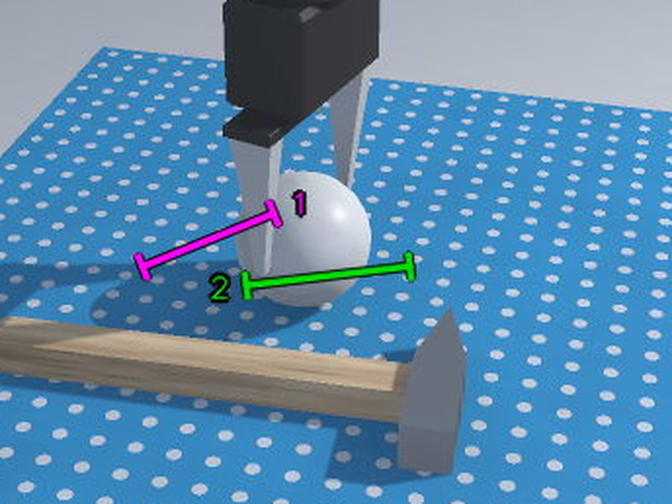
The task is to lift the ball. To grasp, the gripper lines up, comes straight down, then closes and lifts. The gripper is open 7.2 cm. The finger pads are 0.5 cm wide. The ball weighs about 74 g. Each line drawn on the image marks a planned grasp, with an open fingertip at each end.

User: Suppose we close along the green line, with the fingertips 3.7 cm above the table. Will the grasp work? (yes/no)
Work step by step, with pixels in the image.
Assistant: Open fingertips: (246, 285) and (409, 266)
Way in: clear.
Between the pads: nothing. They close 0.9 cm to the side of it.
Answer: no
